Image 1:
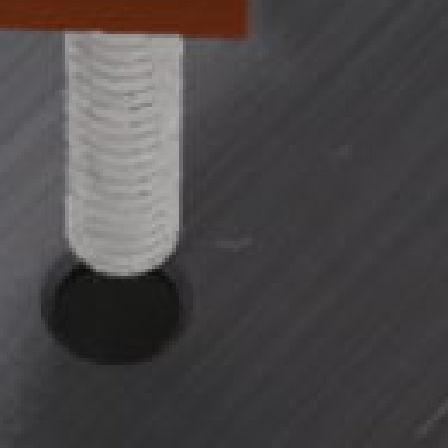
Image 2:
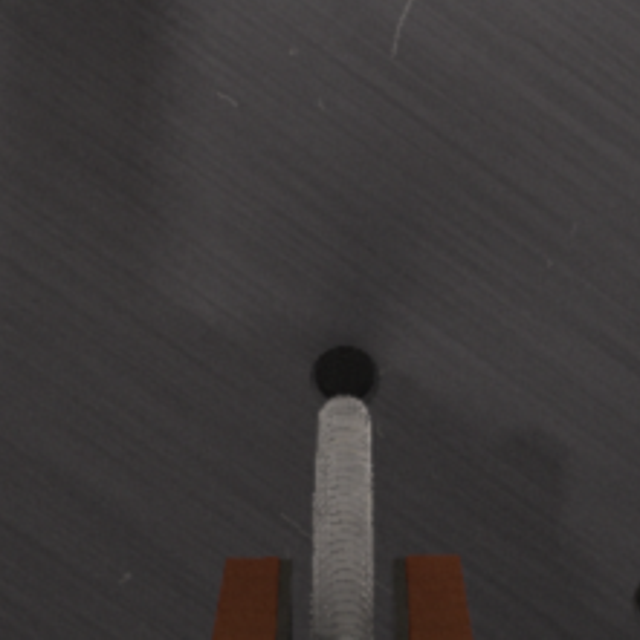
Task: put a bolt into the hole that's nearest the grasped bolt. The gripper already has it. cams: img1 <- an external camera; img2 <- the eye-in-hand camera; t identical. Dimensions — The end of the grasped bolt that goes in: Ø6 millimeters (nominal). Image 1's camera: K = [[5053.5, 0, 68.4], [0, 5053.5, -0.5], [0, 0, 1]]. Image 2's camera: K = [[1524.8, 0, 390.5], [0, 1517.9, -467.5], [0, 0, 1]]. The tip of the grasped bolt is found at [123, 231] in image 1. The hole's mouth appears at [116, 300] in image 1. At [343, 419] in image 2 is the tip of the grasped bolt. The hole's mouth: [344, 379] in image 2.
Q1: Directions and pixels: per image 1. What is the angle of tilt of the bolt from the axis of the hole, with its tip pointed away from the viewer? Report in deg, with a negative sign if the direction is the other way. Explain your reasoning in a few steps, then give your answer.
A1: If it were straight, the bolt would be seen about 34° from end-on
It's seen about 34° from end-on
Its back end leans 34 - 34 = 0°
So: 0
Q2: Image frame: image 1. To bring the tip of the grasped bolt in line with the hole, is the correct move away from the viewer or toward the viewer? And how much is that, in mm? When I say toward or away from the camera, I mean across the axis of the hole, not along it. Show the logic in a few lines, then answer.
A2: Image 1: tip at [123, 231], hole at [116, 300]
Image 2: tip at [343, 419], hole at [344, 379]
Let g be the gap along the axis, d the offset away from image 1's camera, and s the offset to the right in image 1
s ≈ 0.3 mm
In image 1 it looks 3.6 mm out along the axis: 0.55 g + 0.83 d = 3.6
In image 2 it looks -0.1 mm across the axis (right is positive): 1.0 d + 0.05 s = -0.1
Solving: g = 6.7 mm, d = -0.1 mm
So: away, 0.1 mm
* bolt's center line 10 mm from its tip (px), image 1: [123, 119]
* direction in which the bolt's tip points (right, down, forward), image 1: [0.01, 0.60, 0.80]
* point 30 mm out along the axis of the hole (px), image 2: [343, 573]
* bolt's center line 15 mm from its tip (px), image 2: [343, 515]
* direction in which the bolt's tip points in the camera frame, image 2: [-0.03, -0.07, 1.00]
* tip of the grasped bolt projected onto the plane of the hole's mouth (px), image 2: [344, 382]
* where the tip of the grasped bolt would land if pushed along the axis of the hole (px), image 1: [122, 302]
